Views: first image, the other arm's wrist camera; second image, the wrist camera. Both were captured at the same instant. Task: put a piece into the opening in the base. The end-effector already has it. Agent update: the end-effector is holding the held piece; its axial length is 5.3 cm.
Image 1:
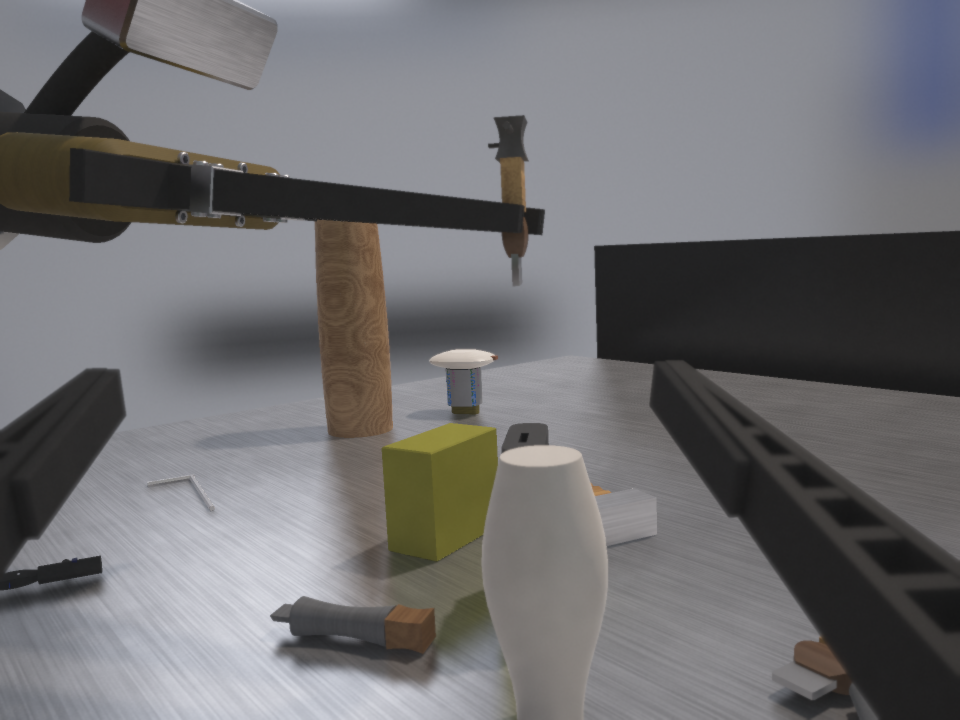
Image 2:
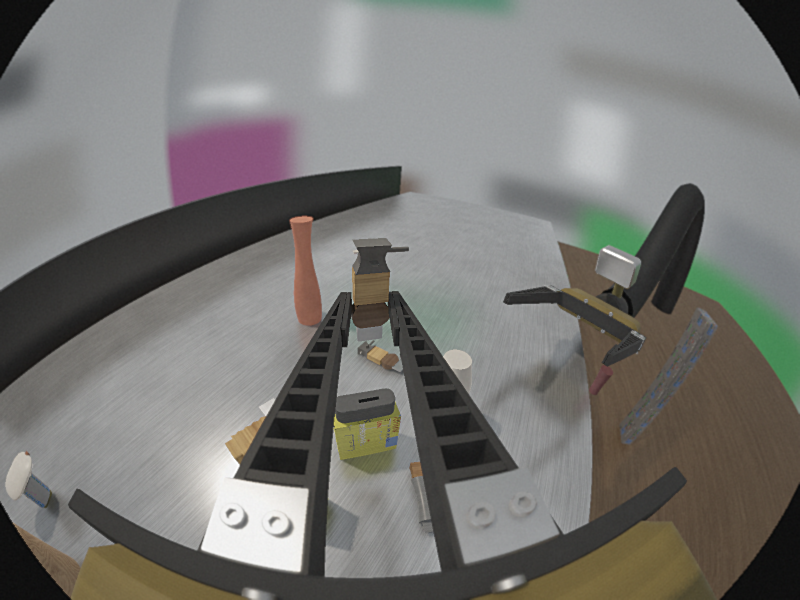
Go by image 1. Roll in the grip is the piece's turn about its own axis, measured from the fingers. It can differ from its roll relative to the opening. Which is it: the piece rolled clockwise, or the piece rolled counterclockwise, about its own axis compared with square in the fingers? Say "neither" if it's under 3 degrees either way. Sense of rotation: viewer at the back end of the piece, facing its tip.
counterclockwise
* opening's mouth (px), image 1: (523, 437)
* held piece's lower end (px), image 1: (517, 285)
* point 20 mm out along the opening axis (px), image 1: (521, 379)
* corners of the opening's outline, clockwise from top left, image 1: (521, 433), (529, 432), (526, 442), (518, 442)
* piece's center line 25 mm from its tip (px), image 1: (514, 208)
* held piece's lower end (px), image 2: (369, 338)
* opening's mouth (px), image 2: (368, 399)
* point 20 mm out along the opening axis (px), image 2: (369, 379)
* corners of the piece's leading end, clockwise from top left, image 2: (357, 339), (380, 335), (381, 338), (358, 341)
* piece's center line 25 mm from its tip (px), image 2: (370, 297)
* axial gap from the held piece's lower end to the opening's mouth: 0.051 m
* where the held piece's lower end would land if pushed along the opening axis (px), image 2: (368, 399)
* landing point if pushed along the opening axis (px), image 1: (523, 437)
